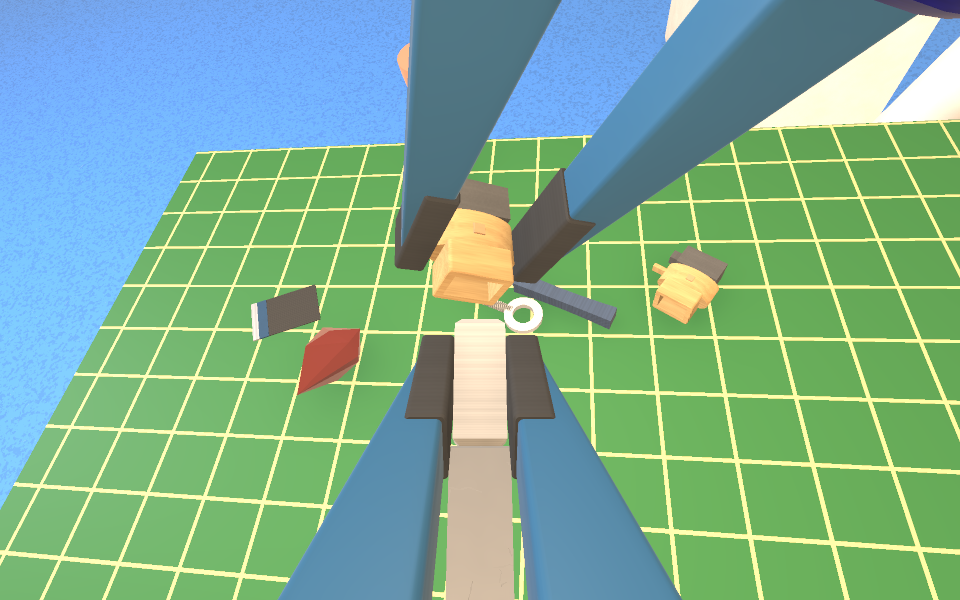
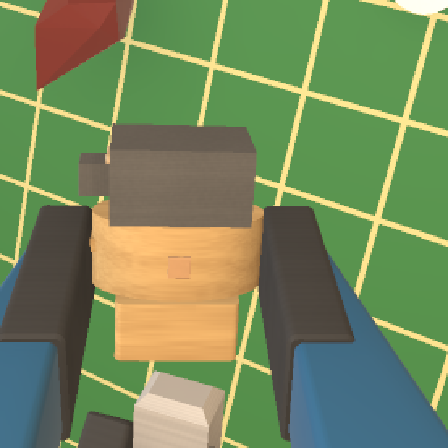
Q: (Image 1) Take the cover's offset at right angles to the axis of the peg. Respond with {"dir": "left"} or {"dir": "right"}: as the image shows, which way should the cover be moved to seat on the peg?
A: {"dir": "right"}

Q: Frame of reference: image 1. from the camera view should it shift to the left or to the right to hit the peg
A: to the right

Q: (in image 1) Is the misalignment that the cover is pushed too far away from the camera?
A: Yes

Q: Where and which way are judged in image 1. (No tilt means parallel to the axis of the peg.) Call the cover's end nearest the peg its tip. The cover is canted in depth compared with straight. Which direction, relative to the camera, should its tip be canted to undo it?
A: Away from the camera

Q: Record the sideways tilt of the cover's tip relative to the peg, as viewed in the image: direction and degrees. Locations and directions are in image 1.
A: Right, 2.7°
